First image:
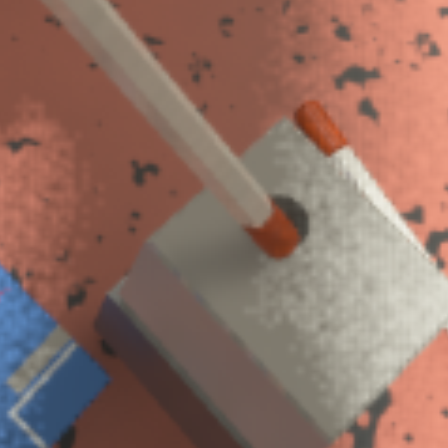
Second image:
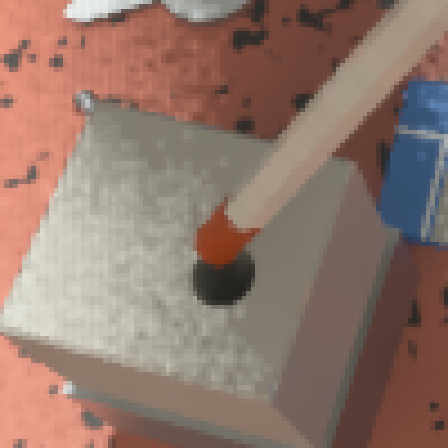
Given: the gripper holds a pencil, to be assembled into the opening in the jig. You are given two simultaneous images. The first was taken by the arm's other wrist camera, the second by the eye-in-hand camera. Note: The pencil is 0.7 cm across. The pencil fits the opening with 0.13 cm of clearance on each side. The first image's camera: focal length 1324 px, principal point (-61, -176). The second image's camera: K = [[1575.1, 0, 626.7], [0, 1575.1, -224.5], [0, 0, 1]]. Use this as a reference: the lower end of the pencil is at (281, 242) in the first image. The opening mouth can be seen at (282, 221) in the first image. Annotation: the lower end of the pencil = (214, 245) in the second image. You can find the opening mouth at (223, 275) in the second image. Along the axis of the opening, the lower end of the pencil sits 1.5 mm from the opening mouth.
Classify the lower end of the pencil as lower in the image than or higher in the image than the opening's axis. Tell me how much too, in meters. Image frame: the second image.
higher, 0.0040 m
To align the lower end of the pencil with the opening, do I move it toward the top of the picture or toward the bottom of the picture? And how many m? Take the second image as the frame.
down, 0.0040 m
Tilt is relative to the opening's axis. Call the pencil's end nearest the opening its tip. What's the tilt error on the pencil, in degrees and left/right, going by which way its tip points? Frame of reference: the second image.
31° left
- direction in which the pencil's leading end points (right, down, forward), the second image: [-0.52, 0.58, 0.63]
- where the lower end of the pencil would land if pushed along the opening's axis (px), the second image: (216, 248)
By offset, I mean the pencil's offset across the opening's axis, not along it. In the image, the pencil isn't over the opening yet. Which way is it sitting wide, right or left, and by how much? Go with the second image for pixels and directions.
Left, 1.5 mm
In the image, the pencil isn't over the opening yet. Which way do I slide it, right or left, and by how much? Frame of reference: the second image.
Right, 1.5 mm
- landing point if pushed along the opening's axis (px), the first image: (279, 244)
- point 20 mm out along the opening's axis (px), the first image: (308, 188)
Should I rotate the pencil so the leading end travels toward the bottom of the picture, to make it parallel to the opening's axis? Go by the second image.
no
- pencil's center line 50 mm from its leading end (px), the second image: (348, 97)
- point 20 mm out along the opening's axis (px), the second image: (192, 237)
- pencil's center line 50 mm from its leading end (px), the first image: (169, 111)
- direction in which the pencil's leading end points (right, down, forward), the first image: [0.51, 0.61, 0.61]
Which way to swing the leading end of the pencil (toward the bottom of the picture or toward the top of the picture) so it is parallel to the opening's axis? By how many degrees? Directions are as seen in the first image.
up, 11°
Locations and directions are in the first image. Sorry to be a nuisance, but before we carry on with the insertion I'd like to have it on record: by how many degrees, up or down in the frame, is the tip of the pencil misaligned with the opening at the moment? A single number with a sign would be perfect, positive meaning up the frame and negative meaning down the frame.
-11°
